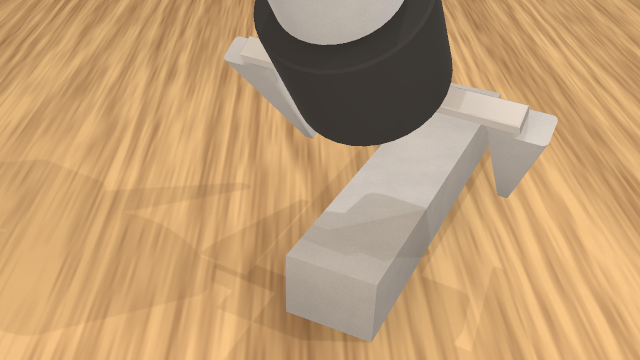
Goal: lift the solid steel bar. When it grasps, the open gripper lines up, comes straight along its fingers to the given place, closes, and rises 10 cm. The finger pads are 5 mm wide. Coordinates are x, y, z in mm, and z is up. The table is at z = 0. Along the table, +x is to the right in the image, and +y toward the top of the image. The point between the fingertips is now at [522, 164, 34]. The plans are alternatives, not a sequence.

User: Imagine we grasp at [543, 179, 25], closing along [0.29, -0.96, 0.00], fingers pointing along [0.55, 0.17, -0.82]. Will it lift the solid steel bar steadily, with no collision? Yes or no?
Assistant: No

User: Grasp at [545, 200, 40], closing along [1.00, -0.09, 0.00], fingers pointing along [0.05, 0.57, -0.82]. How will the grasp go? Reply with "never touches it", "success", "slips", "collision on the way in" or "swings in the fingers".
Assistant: never touches it

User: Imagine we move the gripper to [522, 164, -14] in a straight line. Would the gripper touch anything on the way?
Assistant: Yes
